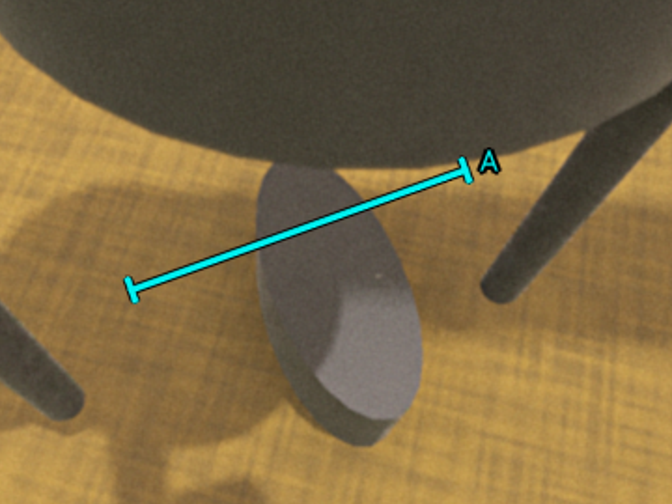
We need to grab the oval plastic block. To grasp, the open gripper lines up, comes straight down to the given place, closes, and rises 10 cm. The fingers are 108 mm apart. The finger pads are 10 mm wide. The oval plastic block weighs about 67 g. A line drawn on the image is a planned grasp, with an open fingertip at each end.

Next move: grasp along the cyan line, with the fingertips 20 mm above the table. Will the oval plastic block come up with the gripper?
Yes
